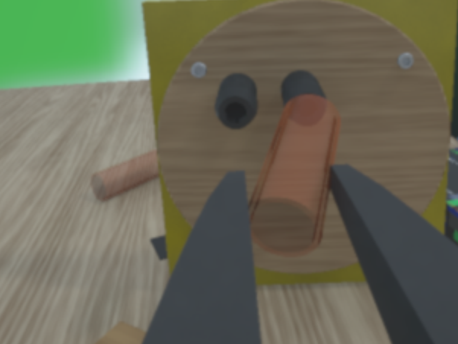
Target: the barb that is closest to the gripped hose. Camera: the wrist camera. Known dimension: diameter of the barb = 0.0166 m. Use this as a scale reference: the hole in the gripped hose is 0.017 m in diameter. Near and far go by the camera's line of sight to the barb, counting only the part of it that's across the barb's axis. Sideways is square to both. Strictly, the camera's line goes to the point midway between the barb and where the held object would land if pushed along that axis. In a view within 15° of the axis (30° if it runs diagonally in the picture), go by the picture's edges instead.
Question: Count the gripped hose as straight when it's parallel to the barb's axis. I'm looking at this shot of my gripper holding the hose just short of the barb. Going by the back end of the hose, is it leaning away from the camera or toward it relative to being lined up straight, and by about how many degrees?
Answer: Away from the camera, 8.7°
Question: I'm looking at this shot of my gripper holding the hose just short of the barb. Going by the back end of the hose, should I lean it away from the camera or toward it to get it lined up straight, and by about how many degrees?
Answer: Toward the camera, 8.7°
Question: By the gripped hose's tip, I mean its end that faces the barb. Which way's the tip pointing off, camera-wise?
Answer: Toward the camera.
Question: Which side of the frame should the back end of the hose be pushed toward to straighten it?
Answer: Right
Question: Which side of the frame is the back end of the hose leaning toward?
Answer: Left
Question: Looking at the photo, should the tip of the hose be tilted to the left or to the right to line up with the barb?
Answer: To the left.
